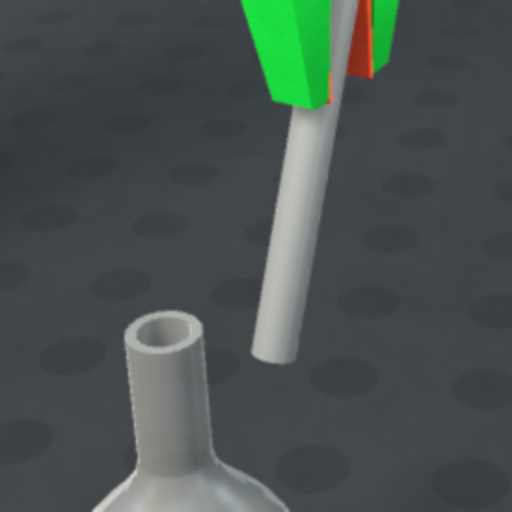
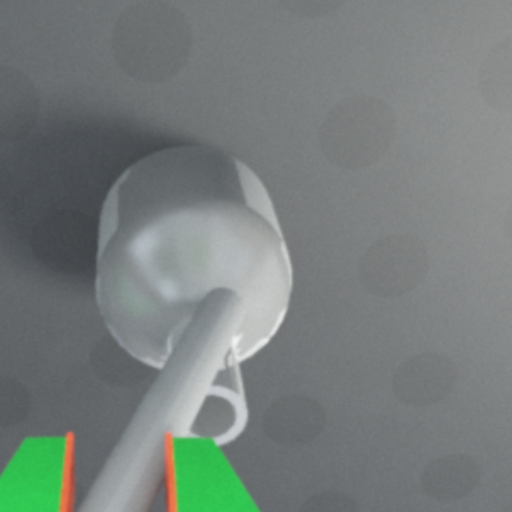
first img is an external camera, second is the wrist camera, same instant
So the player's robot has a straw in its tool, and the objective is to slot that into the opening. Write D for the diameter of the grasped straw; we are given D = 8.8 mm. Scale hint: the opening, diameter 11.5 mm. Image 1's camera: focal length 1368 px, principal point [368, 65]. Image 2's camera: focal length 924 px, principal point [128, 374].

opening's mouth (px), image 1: [163, 331]
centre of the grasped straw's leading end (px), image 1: [273, 355]
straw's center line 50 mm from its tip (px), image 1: [316, 108]
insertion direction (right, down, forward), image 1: [0.03, 0.93, 0.37]
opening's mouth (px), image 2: [210, 416]
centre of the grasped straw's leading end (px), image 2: [223, 308]
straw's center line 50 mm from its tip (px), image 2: [147, 449]
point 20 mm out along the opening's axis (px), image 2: [217, 475]
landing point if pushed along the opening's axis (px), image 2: [221, 297]
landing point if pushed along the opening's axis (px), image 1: [274, 374]
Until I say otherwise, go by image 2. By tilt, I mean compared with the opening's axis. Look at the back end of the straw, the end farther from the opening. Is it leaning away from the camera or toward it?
Toward it
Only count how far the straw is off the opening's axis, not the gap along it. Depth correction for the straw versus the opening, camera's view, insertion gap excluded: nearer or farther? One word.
farther
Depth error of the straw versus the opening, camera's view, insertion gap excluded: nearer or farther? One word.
nearer
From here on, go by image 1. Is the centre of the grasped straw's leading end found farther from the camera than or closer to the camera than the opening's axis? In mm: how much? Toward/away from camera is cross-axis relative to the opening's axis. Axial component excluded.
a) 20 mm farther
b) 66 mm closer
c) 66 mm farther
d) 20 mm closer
d
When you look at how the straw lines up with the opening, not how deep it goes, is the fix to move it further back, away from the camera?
Yes
